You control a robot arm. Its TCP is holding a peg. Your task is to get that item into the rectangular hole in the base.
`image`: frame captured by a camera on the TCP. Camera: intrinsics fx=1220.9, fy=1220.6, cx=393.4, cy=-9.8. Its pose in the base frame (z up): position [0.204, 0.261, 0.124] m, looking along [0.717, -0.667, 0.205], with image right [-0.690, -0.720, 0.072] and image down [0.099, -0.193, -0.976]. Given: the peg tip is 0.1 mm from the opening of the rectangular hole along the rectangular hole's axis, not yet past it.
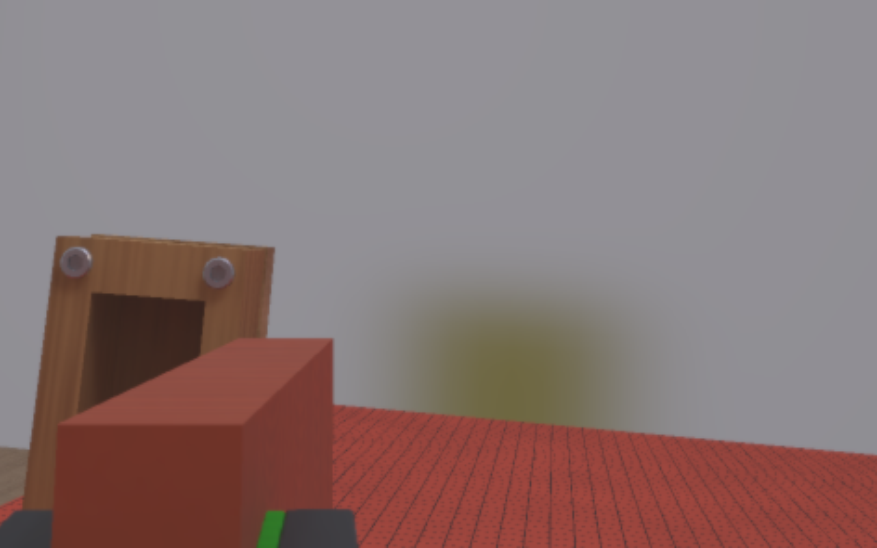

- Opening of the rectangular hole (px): (137, 398)
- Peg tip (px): (285, 430)
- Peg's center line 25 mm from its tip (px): (270, 448)
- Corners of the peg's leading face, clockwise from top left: (239, 337), (333, 337), (332, 525), (235, 524)
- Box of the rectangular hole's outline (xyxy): [66, 292, 205, 509]
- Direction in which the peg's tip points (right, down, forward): [0.03, 0.21, 0.98]
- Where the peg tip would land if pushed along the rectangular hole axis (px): (285, 429)
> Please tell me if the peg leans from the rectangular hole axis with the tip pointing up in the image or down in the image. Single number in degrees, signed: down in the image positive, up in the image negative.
0
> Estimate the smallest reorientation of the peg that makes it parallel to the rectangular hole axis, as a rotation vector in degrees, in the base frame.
[0, 0, 0]
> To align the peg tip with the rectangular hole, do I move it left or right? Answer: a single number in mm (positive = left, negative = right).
32.0
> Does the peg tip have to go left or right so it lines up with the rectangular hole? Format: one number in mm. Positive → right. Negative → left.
-32.0
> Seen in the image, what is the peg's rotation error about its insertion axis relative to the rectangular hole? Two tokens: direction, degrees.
anticlockwise 4
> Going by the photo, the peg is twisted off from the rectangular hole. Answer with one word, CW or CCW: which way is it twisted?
CCW
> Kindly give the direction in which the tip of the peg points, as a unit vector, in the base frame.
[0.70, -0.71, 0.00]
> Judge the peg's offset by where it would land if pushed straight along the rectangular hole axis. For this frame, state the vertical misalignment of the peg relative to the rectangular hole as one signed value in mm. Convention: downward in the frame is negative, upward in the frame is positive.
-6.3 mm
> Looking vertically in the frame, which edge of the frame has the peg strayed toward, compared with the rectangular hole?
The bottom edge
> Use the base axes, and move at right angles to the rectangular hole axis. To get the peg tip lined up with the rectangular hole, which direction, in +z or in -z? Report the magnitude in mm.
+z, 3.9 mm
